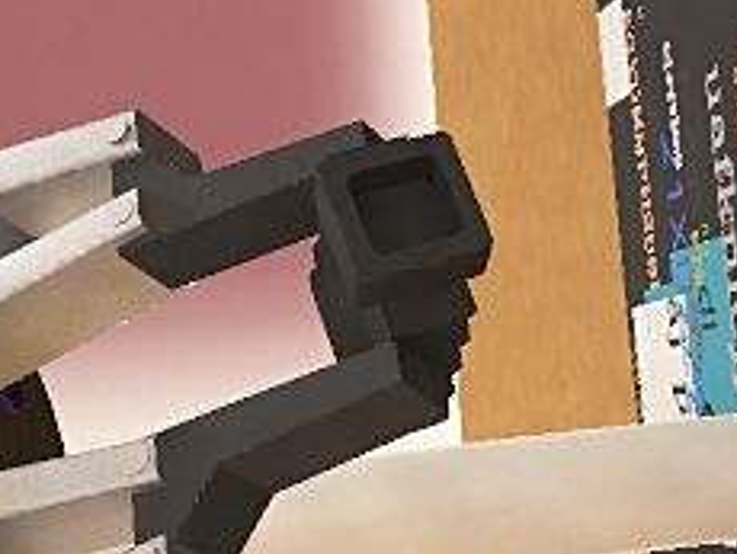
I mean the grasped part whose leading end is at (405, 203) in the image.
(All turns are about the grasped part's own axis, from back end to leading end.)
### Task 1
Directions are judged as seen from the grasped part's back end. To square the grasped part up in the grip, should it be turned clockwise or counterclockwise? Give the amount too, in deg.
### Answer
counterclockwise, 11°

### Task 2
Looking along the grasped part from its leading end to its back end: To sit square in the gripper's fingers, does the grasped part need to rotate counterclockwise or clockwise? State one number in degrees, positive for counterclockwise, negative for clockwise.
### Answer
-11

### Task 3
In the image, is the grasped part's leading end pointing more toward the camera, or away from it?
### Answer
toward

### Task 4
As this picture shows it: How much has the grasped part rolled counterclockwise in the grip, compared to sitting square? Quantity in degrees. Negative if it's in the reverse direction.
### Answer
11
